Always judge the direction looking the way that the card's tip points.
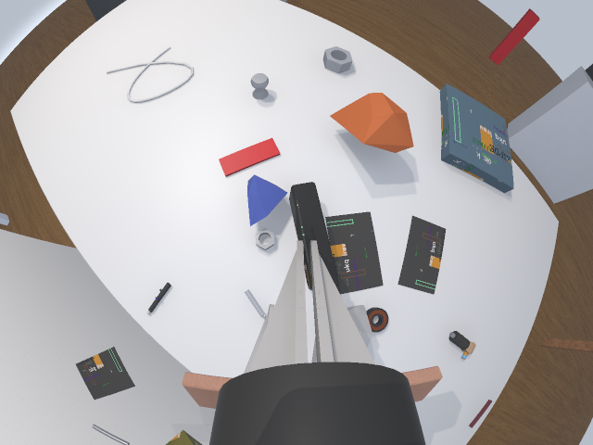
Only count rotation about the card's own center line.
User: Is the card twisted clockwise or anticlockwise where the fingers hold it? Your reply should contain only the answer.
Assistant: anticlockwise
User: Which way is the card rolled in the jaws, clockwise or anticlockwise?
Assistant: anticlockwise
